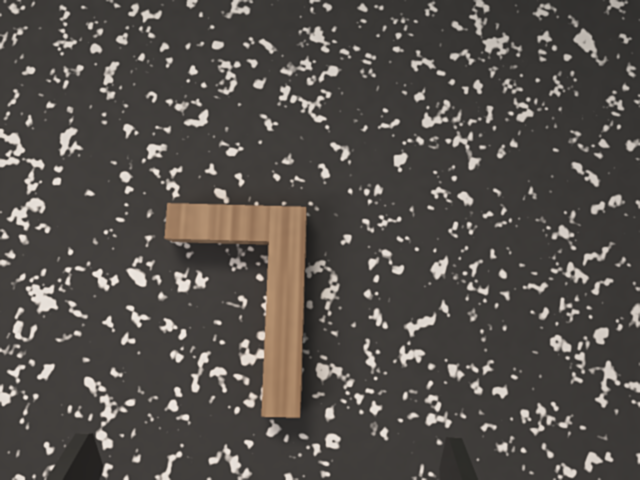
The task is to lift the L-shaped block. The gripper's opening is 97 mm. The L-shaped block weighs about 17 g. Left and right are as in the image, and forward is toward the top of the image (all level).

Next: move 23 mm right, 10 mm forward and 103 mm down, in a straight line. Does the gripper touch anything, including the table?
Yes.

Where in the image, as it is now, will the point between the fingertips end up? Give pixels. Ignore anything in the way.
[334, 364]
